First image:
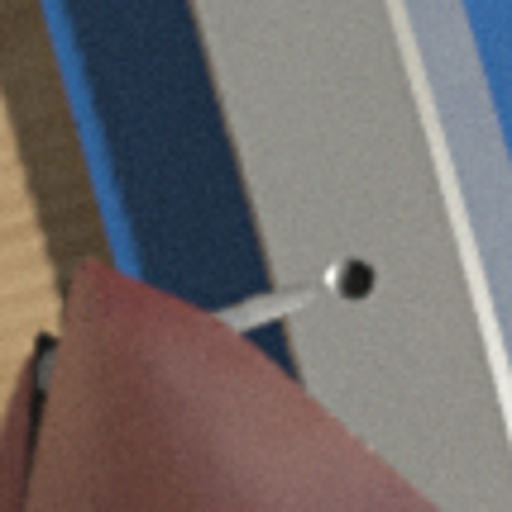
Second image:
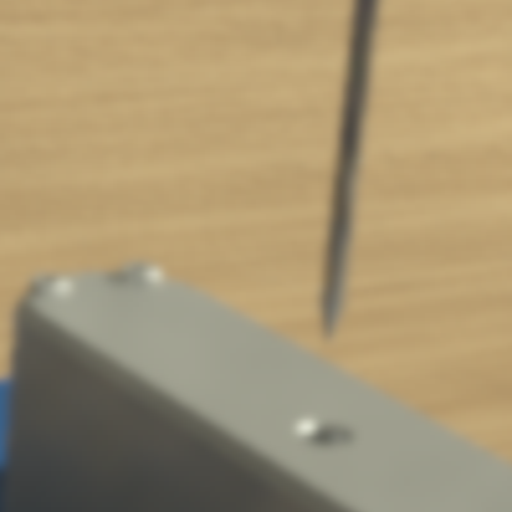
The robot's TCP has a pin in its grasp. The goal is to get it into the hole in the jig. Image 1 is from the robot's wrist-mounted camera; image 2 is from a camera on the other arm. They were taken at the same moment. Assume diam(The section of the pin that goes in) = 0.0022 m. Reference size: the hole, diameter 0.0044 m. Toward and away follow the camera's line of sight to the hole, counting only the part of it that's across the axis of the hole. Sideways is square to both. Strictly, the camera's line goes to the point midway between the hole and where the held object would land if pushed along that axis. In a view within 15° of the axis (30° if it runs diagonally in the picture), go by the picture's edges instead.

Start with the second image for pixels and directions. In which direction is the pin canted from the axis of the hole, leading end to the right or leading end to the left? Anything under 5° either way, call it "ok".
ok
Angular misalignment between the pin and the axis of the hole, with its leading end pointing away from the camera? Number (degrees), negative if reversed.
0
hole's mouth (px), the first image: (352, 279)
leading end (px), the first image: (316, 288)
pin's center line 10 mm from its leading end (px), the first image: (276, 303)
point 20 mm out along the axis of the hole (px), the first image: (276, 310)
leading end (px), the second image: (328, 341)
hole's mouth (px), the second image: (324, 434)
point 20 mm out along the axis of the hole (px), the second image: (349, 219)
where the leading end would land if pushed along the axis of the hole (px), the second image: (317, 432)
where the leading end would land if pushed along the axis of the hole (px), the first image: (347, 276)
